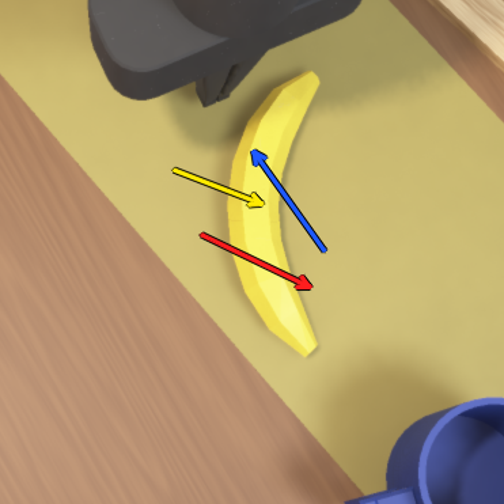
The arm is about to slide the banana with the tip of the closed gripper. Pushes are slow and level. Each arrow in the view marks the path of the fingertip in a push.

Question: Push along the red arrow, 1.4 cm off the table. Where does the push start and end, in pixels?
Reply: From (202, 235) to (309, 286)

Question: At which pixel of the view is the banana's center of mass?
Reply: (267, 206)

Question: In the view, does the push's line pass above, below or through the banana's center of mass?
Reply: Below it

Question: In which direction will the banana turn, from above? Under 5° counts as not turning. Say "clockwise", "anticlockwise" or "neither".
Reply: anticlockwise
